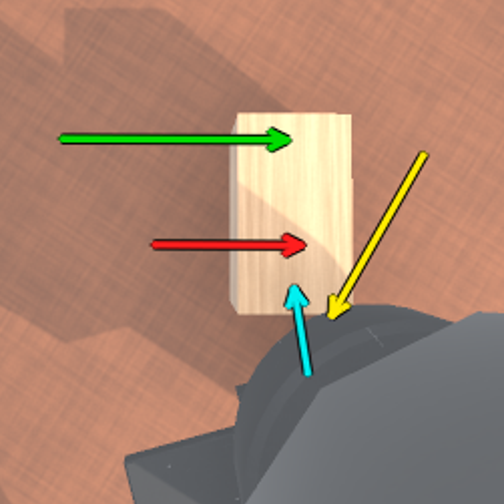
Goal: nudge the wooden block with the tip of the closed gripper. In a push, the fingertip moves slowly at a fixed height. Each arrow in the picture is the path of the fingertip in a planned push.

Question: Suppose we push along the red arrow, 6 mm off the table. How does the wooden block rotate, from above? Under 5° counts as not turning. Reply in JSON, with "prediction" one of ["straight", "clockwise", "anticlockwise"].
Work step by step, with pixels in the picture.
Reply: The push goes from [154, 244] to [301, 245].
In the picture, it goes mostly right.
The center of mass is at [284, 215]. Projected to the push's height, it's at [278, 217].
The push's line passes below the center of mass.
Pushing right, below the center of mass, turns it counterclockwise.
Answer: {"prediction": "anticlockwise"}
